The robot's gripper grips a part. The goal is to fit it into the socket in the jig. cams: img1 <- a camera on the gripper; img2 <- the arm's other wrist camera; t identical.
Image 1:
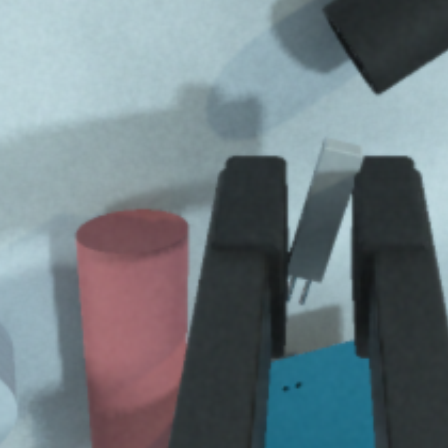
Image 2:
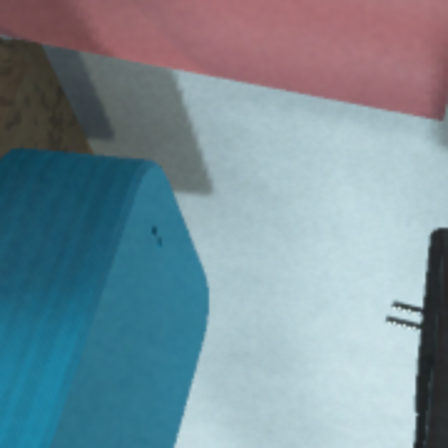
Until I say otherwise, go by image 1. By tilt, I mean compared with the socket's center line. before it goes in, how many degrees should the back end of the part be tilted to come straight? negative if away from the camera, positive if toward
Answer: +4.7°
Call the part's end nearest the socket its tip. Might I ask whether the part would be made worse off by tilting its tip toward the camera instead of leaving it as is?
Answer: Yes
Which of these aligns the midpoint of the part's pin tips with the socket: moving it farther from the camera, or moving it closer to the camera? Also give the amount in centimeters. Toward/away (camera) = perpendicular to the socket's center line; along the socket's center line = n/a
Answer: Farther, 0.78 cm
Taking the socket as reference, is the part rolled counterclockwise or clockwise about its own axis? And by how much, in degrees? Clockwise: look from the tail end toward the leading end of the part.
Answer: Can't tell exactly from this view: somewhere between 30.0° clockwise and 1.0° clockwise. I'd look again from closer, or from another side.
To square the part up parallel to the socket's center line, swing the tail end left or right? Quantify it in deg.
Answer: Left, 17.9°
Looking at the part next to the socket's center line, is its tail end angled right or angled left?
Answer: Right
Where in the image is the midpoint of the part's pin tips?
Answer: (294, 301)
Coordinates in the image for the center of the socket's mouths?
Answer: (291, 386)
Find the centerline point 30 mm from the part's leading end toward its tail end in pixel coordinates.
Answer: (343, 149)
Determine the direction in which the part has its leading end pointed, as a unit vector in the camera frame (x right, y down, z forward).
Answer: [-0.26, 0.82, 0.51]
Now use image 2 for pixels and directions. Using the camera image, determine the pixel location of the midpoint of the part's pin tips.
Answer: (389, 311)
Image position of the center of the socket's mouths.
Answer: (157, 236)
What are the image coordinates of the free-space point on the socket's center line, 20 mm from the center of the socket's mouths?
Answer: (315, 251)
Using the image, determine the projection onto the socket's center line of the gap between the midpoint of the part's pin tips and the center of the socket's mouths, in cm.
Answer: 3.04 cm
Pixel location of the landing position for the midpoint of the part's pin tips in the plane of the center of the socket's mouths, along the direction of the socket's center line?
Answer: (140, 288)
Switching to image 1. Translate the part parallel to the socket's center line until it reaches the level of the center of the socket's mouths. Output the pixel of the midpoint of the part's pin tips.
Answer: (303, 416)
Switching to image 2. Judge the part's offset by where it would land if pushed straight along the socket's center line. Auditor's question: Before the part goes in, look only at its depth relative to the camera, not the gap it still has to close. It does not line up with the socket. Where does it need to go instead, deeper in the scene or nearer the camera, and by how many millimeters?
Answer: Deeper in the scene, 4.4 mm
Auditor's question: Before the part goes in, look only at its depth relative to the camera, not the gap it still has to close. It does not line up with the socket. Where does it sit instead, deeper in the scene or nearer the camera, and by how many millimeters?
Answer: Nearer the camera, 4.4 mm
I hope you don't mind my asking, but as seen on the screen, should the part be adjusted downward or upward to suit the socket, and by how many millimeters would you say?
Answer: Upward, 6.7 mm
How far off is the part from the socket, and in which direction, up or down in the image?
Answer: 6.7 mm down
